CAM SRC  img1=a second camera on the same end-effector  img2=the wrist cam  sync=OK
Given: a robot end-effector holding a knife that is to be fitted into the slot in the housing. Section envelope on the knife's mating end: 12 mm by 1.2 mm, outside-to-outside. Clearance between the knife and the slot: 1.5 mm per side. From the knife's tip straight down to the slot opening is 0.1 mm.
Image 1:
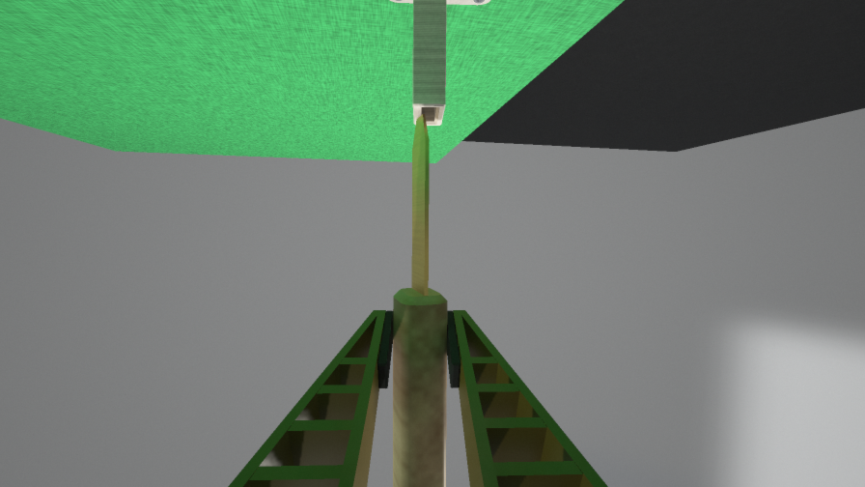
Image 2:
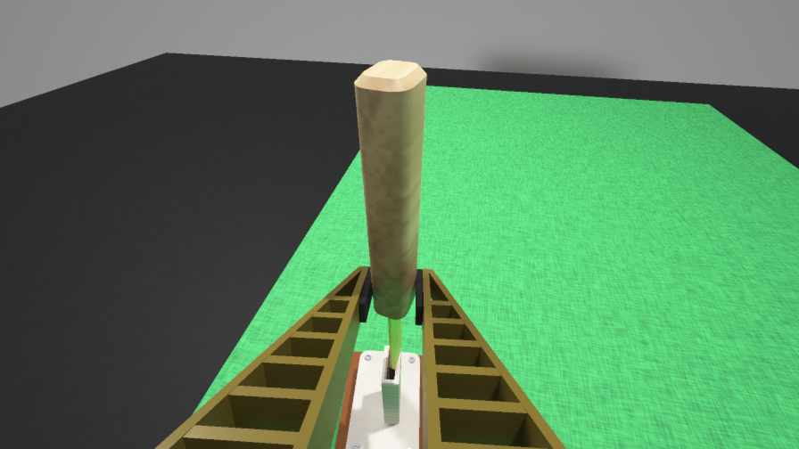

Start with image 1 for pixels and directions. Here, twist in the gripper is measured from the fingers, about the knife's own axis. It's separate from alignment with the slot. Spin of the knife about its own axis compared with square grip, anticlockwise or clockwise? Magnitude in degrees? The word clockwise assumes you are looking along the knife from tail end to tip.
18° clockwise

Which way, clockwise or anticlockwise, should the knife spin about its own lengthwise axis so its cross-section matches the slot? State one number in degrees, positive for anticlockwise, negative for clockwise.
+18

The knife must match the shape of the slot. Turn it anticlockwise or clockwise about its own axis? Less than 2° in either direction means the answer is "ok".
anticlockwise
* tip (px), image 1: (420, 116)
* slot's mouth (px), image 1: (428, 116)
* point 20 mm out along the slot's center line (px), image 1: (427, 186)
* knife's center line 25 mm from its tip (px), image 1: (420, 203)
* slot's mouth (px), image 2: (391, 363)
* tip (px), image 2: (396, 364)
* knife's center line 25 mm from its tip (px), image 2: (395, 337)
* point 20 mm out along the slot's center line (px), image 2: (390, 342)
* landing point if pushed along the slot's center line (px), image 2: (396, 364)
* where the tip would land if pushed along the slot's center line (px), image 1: (420, 116)

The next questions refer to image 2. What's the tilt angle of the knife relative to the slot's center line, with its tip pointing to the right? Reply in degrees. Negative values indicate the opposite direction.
0
